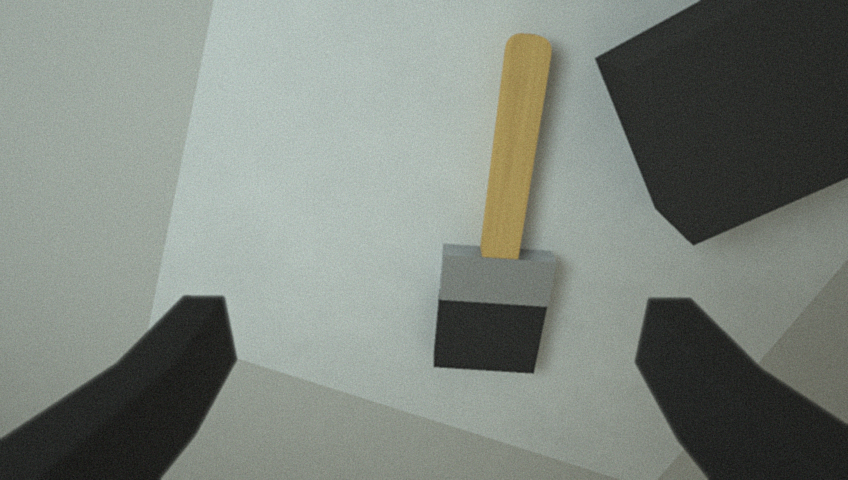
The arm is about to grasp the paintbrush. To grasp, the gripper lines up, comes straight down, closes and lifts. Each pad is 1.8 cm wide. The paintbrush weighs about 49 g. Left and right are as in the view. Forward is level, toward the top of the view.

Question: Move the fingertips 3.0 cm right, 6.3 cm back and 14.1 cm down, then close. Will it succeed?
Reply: Yes
